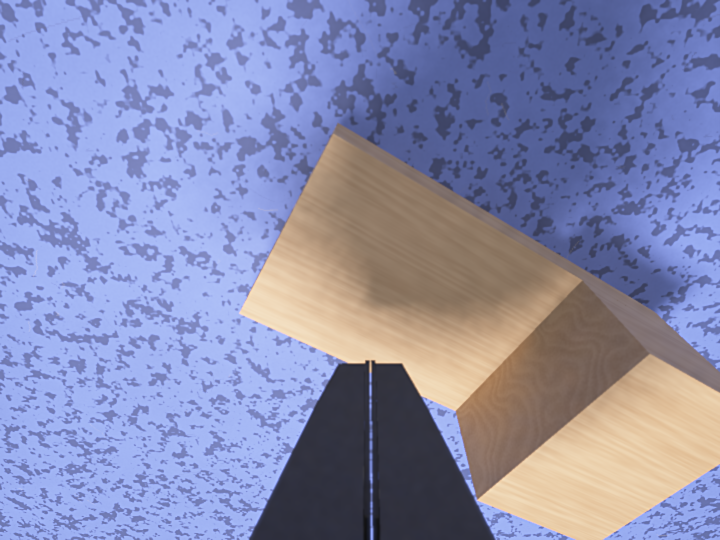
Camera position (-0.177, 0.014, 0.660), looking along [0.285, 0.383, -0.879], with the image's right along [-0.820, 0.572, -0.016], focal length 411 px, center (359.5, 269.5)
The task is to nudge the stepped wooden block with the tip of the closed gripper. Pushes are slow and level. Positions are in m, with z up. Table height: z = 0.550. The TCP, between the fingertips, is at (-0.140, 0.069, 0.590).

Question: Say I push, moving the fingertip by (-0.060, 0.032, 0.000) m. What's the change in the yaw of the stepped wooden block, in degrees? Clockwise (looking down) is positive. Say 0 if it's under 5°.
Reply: 18
